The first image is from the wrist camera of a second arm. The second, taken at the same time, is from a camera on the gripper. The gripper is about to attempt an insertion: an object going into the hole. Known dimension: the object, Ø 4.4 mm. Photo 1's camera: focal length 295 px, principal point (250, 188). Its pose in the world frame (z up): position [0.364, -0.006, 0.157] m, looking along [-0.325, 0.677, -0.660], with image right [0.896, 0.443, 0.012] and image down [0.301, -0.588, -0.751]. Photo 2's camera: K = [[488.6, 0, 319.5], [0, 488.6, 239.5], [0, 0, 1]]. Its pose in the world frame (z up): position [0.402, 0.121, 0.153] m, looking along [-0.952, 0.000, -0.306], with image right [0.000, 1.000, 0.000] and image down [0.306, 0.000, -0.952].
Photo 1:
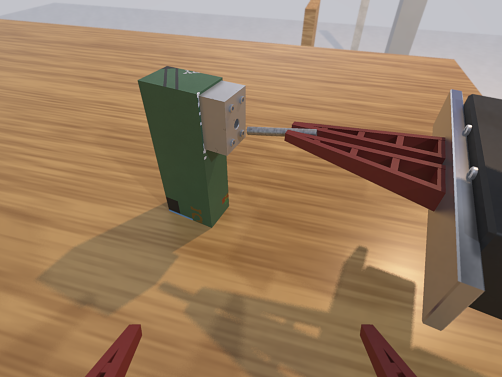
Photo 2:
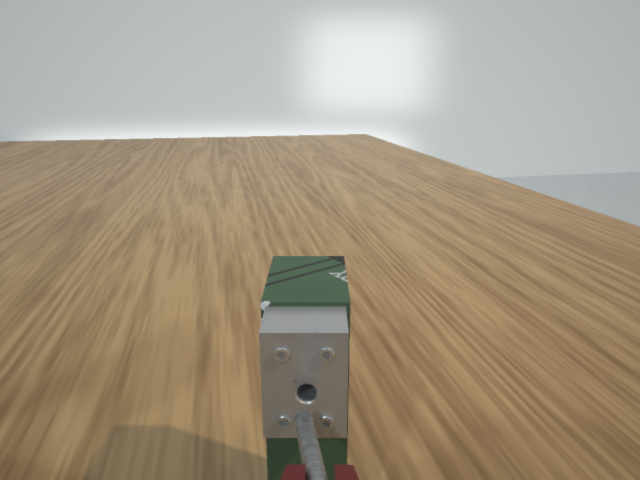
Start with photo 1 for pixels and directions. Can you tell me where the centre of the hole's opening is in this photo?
(236, 124)
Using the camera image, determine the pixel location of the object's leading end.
(247, 130)
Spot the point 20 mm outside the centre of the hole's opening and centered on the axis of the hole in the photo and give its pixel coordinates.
(271, 133)
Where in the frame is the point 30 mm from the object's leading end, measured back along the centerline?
(304, 133)
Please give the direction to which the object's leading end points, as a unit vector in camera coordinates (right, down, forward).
[-0.94, -0.10, 0.31]
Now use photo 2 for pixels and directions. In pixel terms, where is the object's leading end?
(302, 417)
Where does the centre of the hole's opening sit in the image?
(306, 393)
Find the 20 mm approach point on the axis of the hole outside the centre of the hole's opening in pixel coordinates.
(304, 450)
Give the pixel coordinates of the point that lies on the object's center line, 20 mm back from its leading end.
(313, 469)
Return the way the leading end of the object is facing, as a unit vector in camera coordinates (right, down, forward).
[-0.14, -0.16, 0.98]
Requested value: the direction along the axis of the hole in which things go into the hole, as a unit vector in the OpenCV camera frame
[0.00, -0.31, 0.95]
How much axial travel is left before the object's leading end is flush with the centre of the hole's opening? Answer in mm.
6.9 mm
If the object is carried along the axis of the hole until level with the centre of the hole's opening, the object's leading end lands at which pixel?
(303, 399)
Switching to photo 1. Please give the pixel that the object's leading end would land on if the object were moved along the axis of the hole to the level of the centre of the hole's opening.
(236, 127)
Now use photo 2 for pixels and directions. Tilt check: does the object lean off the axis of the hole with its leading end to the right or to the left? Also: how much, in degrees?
left, 7.9 degrees
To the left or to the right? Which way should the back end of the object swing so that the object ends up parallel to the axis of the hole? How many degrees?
left, 7.9 degrees
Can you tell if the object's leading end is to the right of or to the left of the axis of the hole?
left
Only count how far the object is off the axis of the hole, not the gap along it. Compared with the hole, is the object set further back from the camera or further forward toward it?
Further back
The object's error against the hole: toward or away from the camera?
Away
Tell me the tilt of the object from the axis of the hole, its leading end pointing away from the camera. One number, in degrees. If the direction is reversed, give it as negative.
8.6
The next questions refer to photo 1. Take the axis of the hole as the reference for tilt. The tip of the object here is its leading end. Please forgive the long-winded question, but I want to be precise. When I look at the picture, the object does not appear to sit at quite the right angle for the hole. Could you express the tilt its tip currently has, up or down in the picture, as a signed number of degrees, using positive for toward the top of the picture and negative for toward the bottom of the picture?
-11.4°
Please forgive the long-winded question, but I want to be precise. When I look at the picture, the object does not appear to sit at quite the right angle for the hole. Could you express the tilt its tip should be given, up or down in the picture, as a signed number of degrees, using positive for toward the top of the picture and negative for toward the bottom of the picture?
+11.4°
